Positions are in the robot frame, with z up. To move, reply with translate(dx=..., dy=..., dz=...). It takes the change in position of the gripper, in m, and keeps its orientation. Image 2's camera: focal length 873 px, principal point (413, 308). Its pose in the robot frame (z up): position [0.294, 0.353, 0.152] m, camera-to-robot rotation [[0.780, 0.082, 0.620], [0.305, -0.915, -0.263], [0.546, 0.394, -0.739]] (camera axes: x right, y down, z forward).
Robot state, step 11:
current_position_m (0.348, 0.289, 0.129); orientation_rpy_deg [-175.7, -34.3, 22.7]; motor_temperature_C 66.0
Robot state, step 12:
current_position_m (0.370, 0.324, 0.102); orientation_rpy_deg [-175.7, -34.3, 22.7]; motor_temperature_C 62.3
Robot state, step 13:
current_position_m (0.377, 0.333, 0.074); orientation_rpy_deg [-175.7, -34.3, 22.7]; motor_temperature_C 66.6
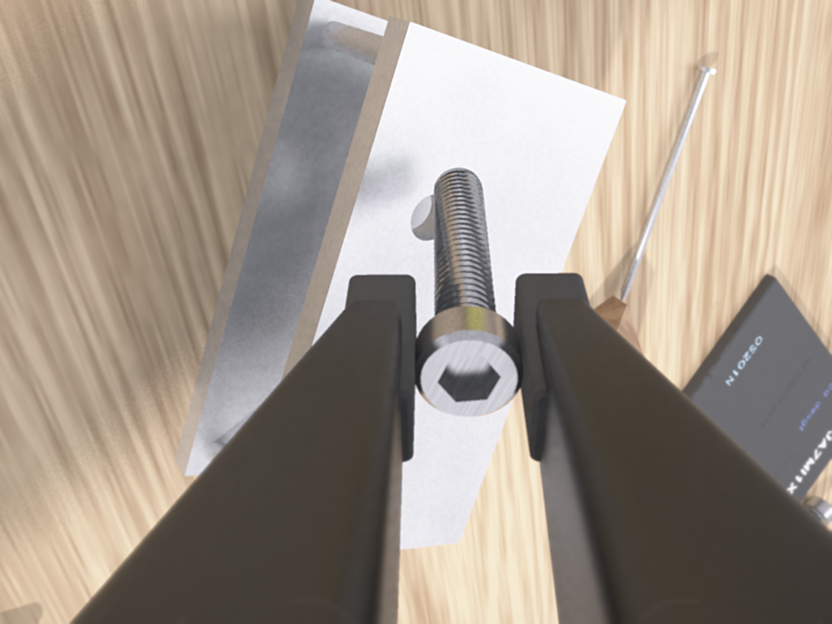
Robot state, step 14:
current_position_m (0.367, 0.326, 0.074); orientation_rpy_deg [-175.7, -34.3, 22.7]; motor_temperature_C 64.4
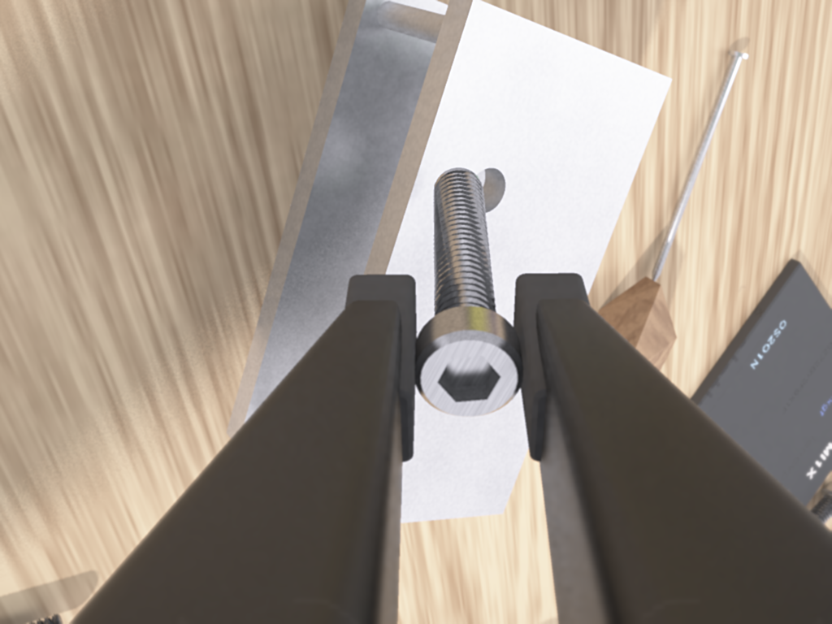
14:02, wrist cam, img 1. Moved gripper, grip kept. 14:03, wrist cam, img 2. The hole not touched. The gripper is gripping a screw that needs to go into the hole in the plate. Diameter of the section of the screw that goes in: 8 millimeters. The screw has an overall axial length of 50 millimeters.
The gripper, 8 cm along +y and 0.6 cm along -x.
translate(dx=-0.006, dy=0.080, dz=0.000)
